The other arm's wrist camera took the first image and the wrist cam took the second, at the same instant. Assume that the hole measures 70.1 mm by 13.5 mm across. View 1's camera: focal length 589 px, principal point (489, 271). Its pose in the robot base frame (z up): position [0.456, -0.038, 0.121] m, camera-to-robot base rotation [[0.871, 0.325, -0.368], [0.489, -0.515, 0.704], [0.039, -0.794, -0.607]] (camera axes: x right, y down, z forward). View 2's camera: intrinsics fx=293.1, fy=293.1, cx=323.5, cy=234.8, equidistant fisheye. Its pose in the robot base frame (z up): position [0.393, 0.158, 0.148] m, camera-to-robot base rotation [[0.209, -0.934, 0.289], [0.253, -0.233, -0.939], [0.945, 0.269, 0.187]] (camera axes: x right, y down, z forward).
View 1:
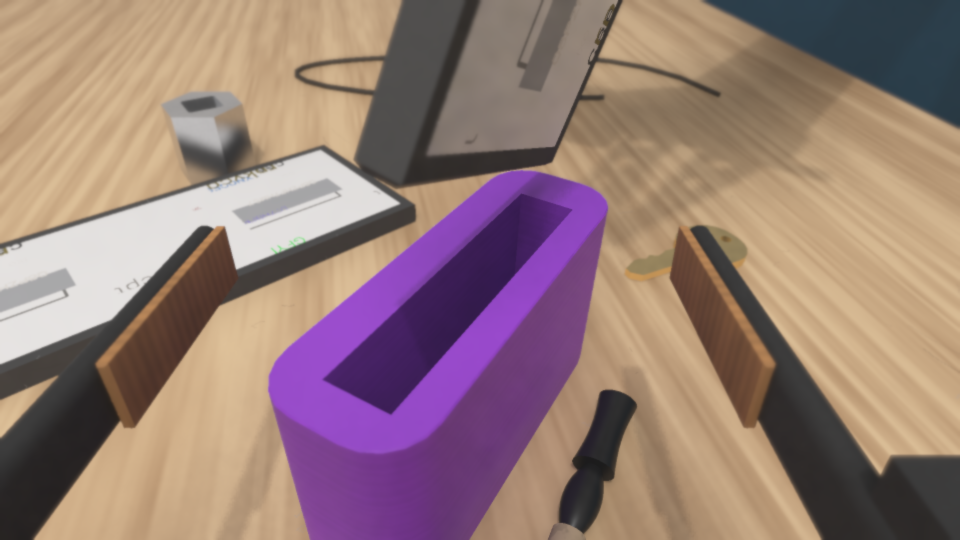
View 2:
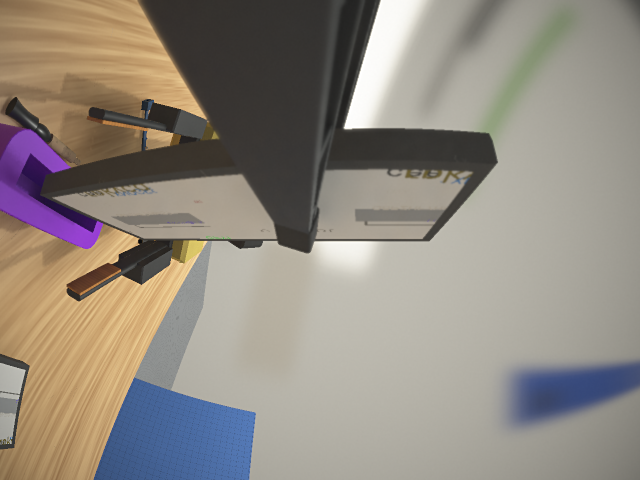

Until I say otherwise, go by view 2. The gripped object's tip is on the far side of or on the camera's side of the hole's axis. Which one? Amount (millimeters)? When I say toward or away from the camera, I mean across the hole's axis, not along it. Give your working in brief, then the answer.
View 2: leading end at (98, 213), hole at (65, 200)
View 1: leading end at (477, 167), hole at (471, 278)
Let g be the gap along the axis, d the offset away from view 2's camera, and s the offset downward in view 2
s ≈ 0.3 mm
In view 2 it looks 16.5 mm out along the axis: 0.77 g + 0.64 d = 16.5
In view 1 it looks 19.4 mm out along the axis: 0.79 g - 0.58 d + 0.22 s = 19.4
Solving: g = 23.0 mm, d = -1.9 mm
Answer: 1.9 mm to the camera's side
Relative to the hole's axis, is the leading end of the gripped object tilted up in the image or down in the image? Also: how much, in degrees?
13° down
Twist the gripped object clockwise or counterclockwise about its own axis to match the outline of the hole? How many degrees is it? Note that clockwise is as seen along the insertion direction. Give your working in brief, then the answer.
Across its leading end, its midline runs from (97, 219) to (100, 207)
Matched to the hole, that would run from (97, 218) to (100, 207)
So it's rolled about 2° counterclockwise
Answer: 2° clockwise
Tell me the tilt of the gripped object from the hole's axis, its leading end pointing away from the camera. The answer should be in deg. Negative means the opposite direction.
20
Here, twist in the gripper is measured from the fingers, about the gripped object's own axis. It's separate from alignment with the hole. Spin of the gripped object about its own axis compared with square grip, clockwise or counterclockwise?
counterclockwise
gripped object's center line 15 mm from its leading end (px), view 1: (509, 84)
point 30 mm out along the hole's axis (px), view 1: (475, 135)
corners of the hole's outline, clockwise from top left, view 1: (321, 379), (521, 193), (572, 209), (391, 415)
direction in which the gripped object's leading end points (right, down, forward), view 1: [-0.37, 0.86, 0.36]
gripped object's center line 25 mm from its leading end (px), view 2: (137, 210)
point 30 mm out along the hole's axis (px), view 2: (113, 217)
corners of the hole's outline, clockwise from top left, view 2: (30, 153), (101, 210), (92, 233), (15, 186)
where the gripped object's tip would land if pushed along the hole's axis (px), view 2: (63, 200)
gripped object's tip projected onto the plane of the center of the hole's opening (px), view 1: (474, 271)
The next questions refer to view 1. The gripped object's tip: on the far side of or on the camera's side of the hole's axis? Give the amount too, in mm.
2.1 mm to the far side
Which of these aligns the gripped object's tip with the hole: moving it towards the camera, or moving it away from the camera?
towards
